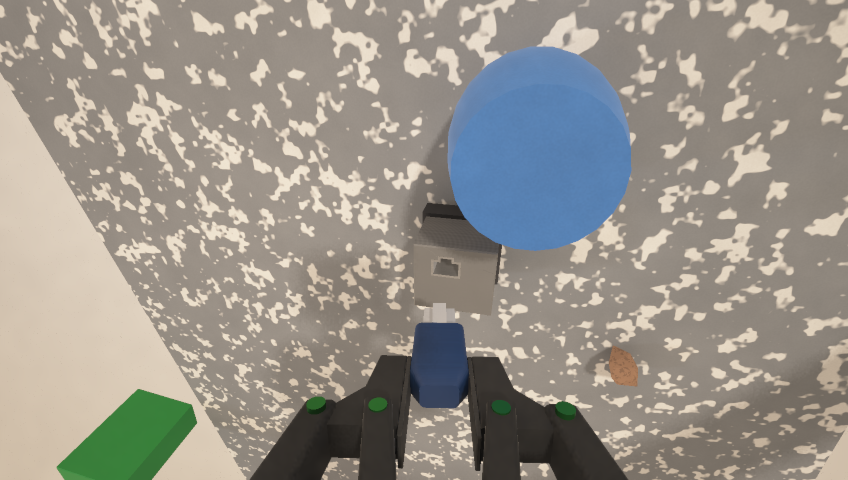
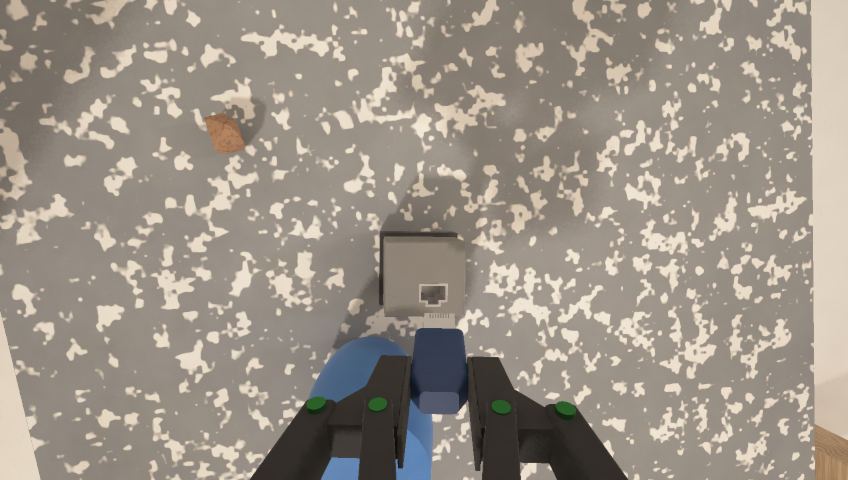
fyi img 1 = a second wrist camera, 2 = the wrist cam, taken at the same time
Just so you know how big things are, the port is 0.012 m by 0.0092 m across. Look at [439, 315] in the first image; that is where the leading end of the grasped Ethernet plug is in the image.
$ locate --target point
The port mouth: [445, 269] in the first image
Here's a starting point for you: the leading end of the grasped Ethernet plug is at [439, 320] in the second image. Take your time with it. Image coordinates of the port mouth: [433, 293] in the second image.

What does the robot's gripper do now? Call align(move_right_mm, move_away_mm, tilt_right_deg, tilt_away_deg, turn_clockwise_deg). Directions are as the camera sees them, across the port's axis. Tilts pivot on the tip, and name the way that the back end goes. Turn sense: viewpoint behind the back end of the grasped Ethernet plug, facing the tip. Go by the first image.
align(-2.7, 3.1, -7, 14, 2)
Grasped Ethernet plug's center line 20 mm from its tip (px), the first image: [439, 344]
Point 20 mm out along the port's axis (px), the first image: [438, 294]
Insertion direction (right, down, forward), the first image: [0.21, -0.48, 0.85]
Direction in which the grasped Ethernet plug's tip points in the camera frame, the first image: [0.04, -0.30, 0.95]
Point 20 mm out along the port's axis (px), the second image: [440, 303]
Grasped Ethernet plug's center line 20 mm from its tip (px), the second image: [439, 349]
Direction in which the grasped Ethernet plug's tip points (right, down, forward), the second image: [0.04, -0.30, 0.95]
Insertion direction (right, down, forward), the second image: [-0.13, -0.09, 0.99]
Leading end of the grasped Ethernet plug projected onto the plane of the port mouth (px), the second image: [426, 298]
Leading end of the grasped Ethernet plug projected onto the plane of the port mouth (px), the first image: [452, 265]
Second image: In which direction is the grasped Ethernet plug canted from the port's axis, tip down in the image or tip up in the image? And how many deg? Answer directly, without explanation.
Up, 12°
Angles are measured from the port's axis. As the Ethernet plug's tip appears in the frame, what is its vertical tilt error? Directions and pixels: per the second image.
Tip tilted up
